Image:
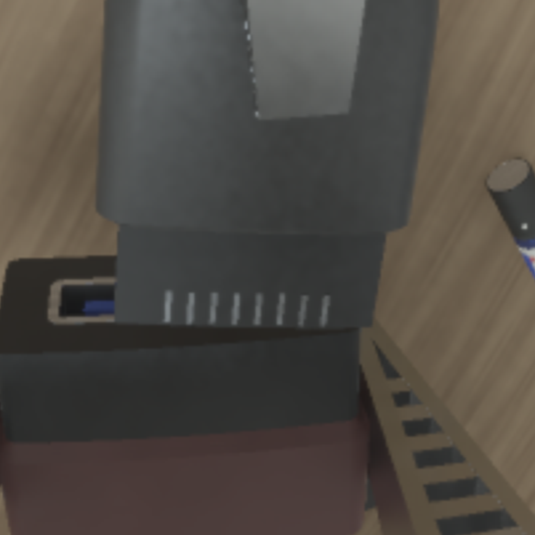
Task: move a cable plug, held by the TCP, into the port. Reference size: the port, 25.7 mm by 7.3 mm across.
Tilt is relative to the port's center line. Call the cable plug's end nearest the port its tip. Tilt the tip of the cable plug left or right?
Right
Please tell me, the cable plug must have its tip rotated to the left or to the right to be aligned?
To the right.
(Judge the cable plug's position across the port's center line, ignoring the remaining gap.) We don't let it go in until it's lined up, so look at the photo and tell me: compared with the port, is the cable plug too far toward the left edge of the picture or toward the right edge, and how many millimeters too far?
Toward the right edge, 7.2 mm
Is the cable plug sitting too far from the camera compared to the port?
No
